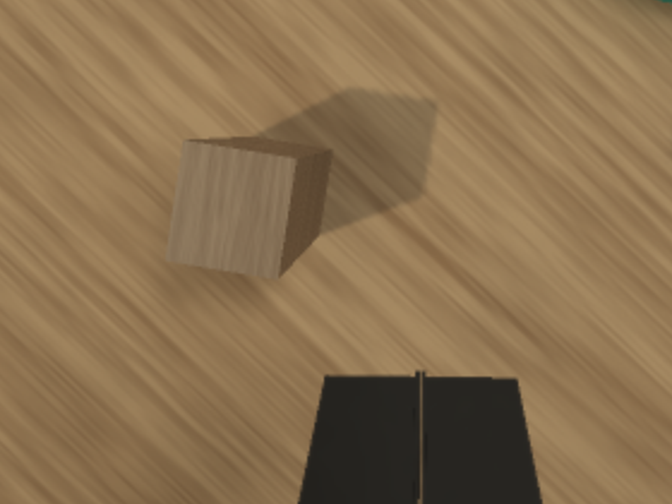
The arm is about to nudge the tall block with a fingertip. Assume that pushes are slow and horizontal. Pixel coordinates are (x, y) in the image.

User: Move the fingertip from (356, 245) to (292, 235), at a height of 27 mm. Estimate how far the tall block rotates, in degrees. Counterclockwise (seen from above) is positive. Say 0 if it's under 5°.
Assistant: -31

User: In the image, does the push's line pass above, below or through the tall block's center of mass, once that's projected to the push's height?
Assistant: Below it

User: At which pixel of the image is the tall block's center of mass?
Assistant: (262, 195)
